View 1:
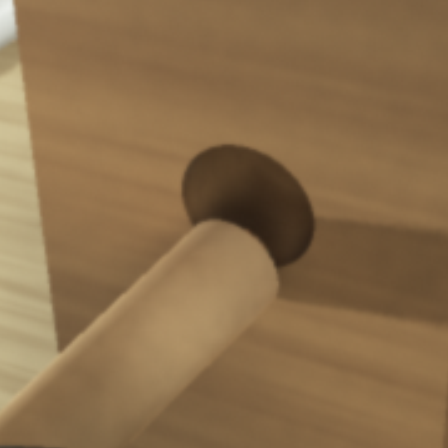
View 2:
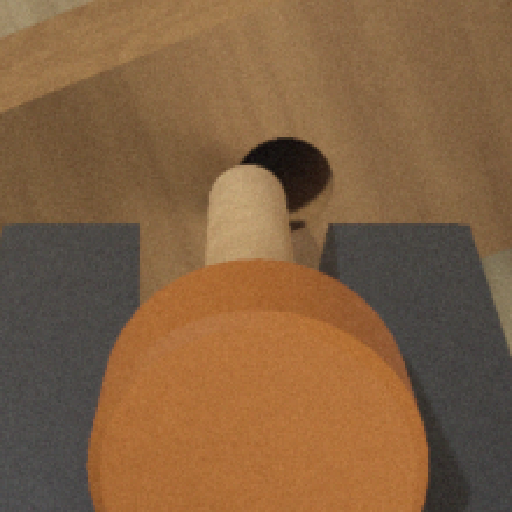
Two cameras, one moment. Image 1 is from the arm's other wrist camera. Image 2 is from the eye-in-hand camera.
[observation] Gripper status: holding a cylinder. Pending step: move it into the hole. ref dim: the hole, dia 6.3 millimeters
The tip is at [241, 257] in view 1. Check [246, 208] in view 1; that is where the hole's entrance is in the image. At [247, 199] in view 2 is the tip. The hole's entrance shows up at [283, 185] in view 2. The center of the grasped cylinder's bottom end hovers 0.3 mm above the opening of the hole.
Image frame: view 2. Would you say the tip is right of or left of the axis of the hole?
Left

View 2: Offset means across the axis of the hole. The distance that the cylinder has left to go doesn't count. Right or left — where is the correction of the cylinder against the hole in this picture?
Right

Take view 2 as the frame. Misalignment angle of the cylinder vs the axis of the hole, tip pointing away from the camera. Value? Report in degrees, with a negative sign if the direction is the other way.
6
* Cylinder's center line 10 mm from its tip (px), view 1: [98, 394]
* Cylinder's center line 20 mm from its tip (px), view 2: [250, 297]
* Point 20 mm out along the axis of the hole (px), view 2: [320, 316]
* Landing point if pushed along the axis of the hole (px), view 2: [246, 197]
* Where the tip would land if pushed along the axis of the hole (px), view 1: [245, 252]
